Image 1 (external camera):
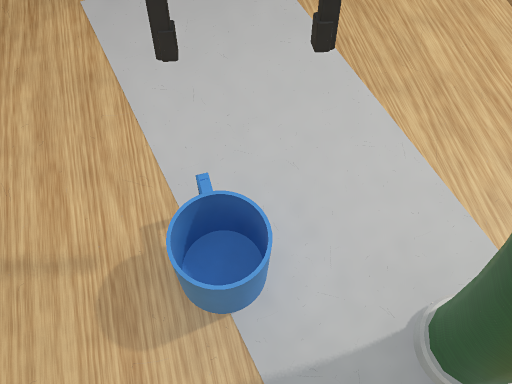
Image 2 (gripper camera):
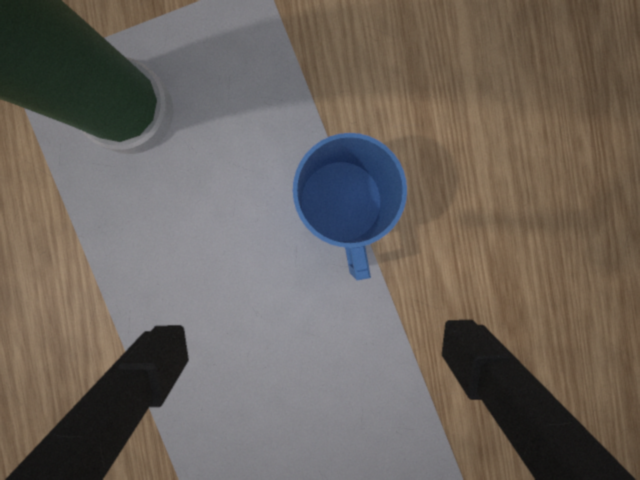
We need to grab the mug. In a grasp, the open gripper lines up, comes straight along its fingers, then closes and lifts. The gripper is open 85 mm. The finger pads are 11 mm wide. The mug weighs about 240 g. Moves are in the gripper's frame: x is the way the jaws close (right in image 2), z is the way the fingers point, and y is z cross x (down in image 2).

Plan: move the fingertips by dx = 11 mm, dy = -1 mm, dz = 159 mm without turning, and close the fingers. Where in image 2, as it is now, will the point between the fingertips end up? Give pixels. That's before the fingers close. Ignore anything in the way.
(327, 226)

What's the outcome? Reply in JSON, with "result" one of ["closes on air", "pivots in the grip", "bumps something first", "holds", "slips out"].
{"result": "bumps something first"}

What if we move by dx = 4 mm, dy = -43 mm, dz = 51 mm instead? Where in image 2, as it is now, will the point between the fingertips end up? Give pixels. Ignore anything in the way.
(322, 192)

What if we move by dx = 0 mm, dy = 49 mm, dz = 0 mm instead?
(317, 453)
